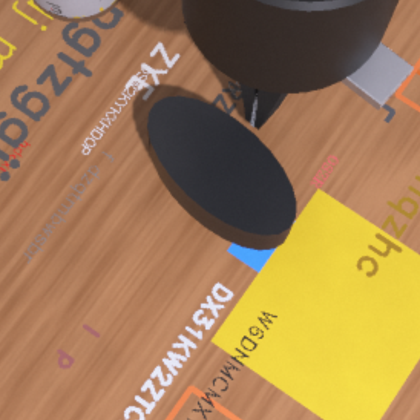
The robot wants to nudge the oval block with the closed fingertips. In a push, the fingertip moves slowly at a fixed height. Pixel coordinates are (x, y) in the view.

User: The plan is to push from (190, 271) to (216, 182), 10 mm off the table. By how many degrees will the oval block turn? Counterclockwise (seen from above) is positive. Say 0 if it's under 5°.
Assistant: 0
